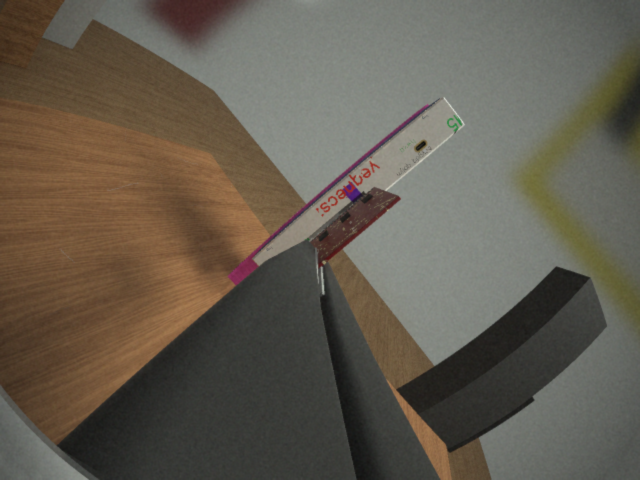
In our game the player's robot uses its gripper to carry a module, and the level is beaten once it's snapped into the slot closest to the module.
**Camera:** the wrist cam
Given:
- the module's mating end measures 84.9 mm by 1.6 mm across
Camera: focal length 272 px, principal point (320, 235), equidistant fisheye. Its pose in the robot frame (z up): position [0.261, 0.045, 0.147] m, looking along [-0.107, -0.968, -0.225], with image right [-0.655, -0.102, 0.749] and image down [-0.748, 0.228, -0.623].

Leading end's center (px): (315, 238)
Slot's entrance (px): (317, 232)
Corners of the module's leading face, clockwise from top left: (262, 282), (371, 189), (373, 191), (264, 284)
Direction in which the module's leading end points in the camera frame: [-0.02, -0.25, 0.97]

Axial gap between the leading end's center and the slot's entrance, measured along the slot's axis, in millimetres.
Unclear from nearly end-on: about 30 to 50 mm. A look from the side would settle it.
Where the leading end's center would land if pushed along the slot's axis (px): (321, 223)
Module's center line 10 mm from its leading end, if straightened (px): (313, 243)
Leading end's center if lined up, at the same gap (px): (310, 250)

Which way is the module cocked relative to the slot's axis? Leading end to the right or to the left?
Left

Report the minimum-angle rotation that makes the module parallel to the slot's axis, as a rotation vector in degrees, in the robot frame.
[-5, 0, -4]

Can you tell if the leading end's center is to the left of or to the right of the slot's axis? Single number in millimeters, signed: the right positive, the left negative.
+2.9

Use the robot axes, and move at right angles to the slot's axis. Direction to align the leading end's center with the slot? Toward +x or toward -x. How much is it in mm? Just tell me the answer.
-x, 3.1 mm

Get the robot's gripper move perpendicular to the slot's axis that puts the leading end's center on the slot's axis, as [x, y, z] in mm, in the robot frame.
[-3.1, -0.1, -6.6]

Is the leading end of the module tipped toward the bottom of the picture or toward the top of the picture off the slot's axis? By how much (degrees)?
0°

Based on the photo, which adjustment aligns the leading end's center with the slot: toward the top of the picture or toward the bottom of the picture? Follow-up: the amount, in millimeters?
Down, 6.6 mm

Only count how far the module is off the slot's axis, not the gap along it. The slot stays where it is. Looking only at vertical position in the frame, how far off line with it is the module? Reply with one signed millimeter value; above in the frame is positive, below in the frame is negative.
+6.6 mm

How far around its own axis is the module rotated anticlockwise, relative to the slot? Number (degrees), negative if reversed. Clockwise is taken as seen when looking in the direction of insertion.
0

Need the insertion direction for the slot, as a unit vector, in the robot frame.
[0.03, -1.00, 0.00]
